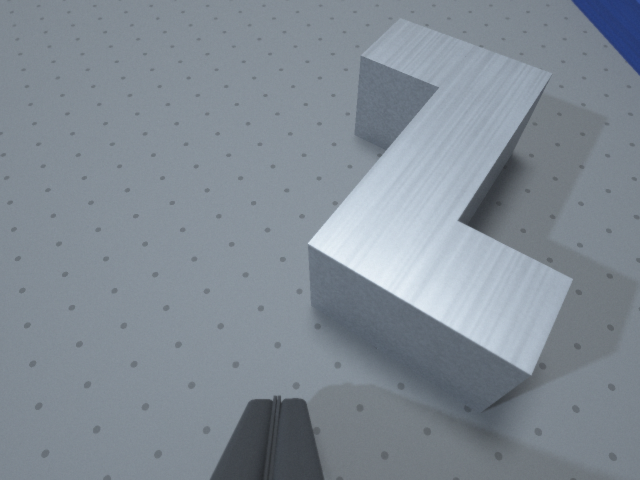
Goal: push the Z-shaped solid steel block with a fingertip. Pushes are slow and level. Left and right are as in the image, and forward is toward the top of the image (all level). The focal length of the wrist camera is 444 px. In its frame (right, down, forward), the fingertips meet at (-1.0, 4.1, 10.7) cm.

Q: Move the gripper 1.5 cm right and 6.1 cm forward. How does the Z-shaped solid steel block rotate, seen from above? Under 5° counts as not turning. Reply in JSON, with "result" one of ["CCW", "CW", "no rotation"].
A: {"result": "CW"}

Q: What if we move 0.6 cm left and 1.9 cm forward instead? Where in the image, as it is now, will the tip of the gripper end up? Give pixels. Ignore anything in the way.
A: (259, 336)

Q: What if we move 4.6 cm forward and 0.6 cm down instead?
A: (287, 258)

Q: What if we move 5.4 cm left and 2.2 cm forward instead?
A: (79, 326)
